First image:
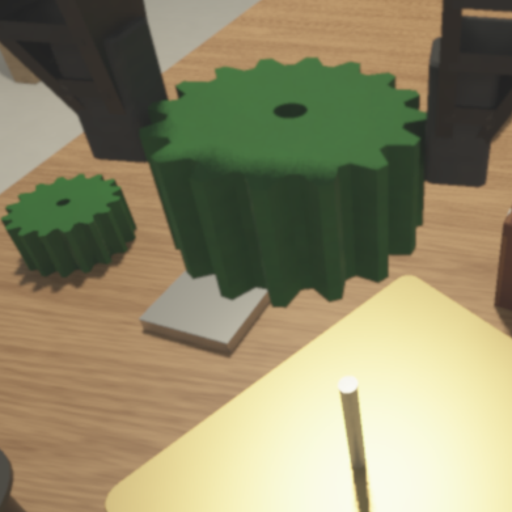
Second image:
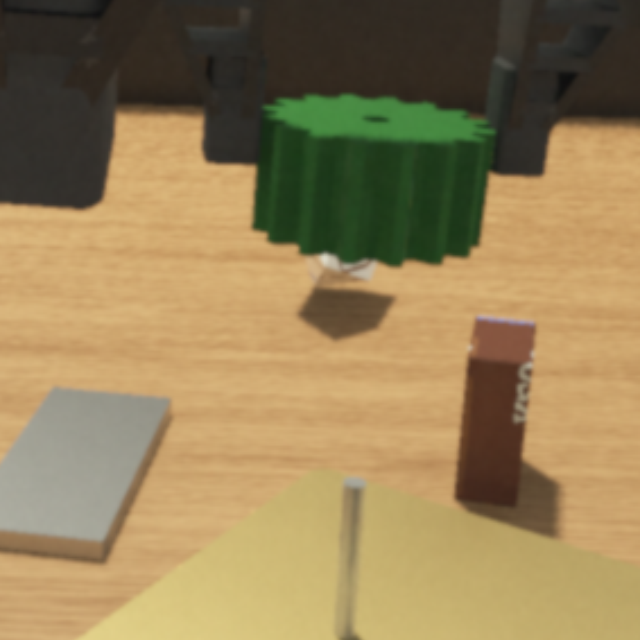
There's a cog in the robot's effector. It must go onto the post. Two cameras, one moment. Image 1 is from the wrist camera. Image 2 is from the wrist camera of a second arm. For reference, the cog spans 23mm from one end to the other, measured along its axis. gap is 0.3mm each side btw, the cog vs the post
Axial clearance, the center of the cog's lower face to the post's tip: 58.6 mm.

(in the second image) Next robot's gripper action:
Tilt the cog's upper end 2° to the left, pivoting on its leading end. Shift the cog 0.0017 m to the right and 0.0054 m further from the camera. Then guide it straight on.
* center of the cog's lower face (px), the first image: [303, 218]
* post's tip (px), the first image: [347, 384]
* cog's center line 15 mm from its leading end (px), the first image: [295, 151]
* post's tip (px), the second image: [354, 482]
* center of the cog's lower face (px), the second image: [364, 231]
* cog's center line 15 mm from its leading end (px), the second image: [371, 158]
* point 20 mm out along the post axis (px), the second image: [360, 398]
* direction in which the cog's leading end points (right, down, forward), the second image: [-0.05, 0.94, 0.33]
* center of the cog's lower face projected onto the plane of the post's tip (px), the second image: [346, 493]
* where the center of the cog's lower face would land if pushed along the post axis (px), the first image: [333, 400]
